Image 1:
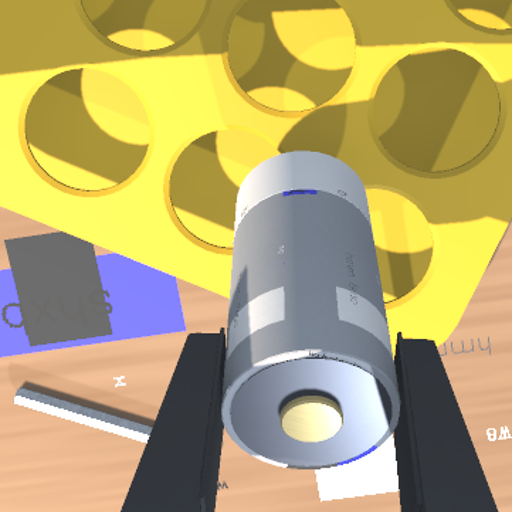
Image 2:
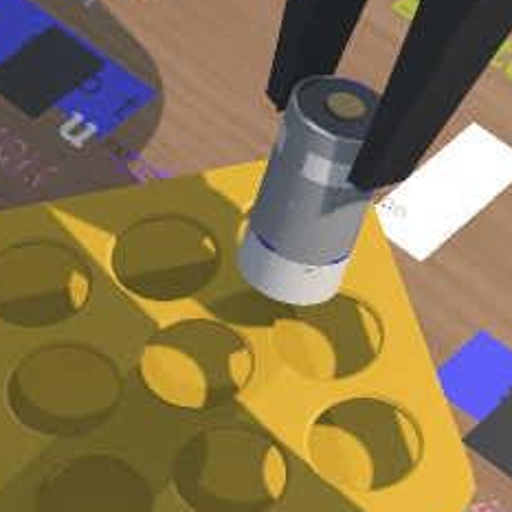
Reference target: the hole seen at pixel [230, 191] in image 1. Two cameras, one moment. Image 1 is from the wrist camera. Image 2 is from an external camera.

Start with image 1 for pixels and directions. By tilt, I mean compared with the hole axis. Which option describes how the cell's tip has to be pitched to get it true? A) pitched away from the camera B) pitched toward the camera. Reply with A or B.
A
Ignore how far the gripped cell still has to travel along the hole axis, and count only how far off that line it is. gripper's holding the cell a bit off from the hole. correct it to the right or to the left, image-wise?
to the left
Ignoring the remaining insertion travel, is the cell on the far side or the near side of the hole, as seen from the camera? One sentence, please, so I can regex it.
It is on the near side.
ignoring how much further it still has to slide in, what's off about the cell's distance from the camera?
it's too close
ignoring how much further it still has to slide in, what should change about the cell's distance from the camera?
make it farther
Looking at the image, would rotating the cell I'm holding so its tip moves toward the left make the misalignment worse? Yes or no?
Yes
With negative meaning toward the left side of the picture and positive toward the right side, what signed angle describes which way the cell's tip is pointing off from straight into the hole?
-5°
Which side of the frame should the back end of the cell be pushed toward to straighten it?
Left
